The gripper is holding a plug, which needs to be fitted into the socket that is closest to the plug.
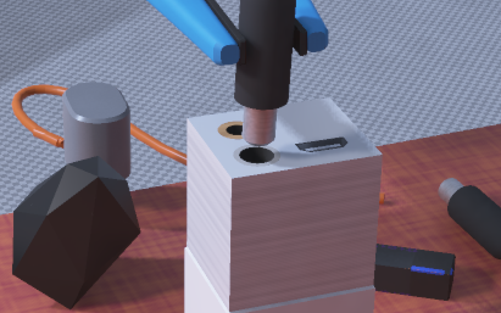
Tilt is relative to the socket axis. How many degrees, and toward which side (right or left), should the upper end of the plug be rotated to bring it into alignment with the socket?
2° to the left

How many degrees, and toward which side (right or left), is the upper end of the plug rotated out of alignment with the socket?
2° to the right

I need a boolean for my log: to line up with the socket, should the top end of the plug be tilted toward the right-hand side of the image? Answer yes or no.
no
